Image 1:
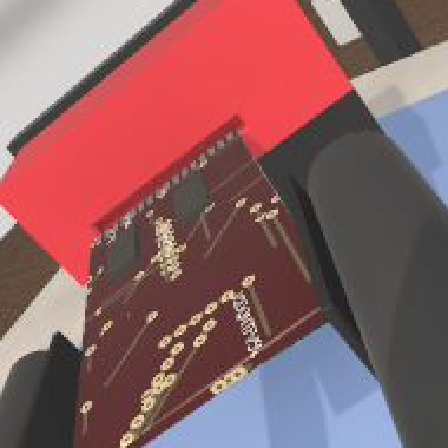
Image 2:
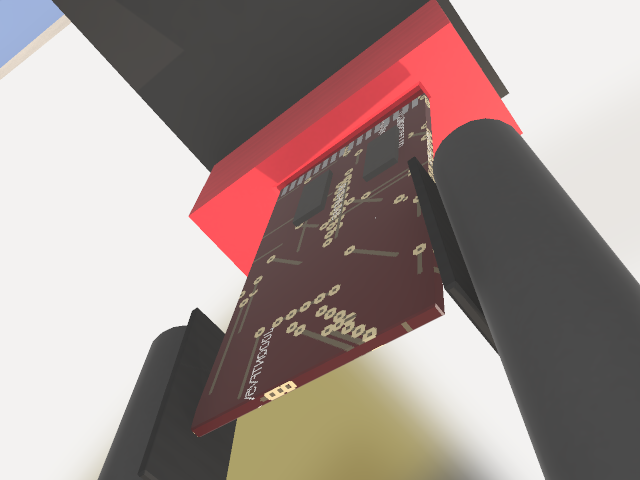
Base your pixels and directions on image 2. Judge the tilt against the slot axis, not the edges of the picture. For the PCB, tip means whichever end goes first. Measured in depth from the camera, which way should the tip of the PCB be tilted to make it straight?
Away from the camera
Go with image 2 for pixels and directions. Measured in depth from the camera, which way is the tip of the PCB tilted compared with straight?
Toward the camera
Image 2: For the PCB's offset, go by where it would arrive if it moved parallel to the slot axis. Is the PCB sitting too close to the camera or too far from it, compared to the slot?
Too close
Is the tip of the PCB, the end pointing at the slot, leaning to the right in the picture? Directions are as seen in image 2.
Yes
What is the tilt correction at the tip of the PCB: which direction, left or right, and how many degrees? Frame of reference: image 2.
Left, 4°
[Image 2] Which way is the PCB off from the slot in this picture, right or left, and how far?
Right, 0.7 mm
